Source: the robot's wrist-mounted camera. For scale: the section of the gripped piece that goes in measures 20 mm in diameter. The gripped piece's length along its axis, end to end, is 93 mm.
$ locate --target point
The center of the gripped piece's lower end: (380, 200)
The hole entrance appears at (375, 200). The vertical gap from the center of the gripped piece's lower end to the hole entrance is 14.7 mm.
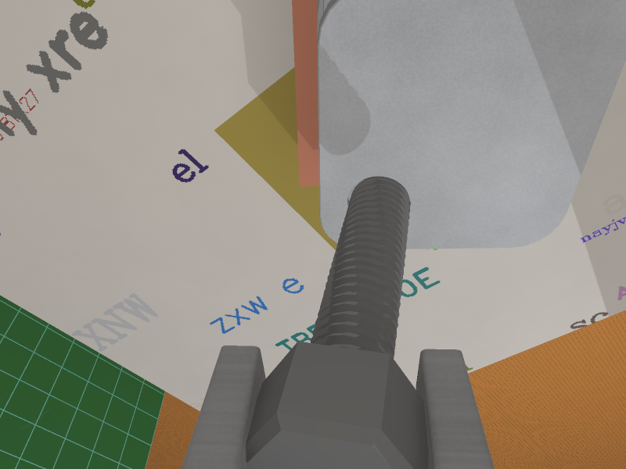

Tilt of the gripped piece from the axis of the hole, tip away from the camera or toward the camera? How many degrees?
4 degrees away
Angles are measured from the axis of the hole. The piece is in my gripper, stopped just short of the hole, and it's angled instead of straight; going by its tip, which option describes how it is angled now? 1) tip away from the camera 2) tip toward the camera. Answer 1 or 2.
1
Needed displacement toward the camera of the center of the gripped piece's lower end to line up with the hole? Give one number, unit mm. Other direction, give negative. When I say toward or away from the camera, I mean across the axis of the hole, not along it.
-10.2
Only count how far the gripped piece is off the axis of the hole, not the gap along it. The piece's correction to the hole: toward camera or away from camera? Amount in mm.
Away from camera, 10.2 mm.
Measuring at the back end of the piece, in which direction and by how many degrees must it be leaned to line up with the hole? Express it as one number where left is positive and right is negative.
-11°
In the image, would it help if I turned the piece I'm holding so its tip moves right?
No
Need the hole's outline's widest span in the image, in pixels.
57
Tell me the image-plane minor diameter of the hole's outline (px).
46
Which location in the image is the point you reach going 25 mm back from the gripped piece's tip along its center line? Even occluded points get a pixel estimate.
(371, 248)
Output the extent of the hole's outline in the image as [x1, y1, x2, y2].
[347, 176, 404, 222]
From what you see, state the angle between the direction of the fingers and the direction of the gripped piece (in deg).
8
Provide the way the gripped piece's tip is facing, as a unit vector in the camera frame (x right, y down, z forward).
[0.20, -0.61, 0.77]
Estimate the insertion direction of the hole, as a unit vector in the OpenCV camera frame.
[0.00, -0.64, 0.77]
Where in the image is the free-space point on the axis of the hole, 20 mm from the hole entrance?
(381, 235)
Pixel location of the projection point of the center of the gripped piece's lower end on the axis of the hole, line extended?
(379, 225)
